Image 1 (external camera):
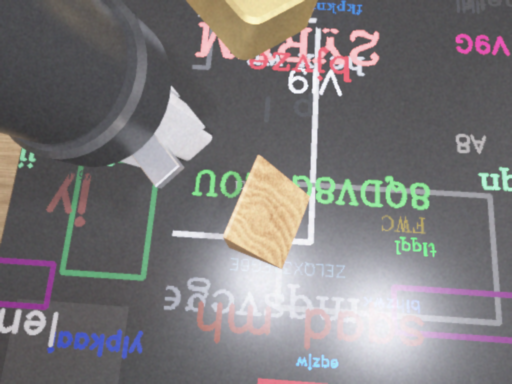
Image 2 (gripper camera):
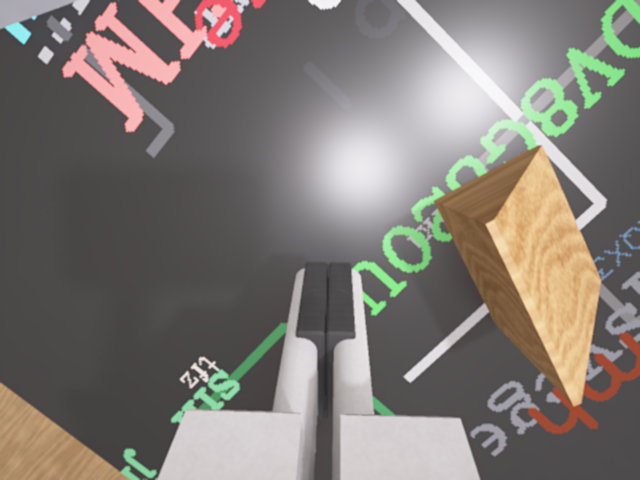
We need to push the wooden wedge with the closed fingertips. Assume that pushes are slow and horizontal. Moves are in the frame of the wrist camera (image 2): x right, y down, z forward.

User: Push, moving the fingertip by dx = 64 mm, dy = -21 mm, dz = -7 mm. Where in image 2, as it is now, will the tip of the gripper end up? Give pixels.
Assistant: (572, 226)

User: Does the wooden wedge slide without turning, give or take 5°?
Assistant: No.
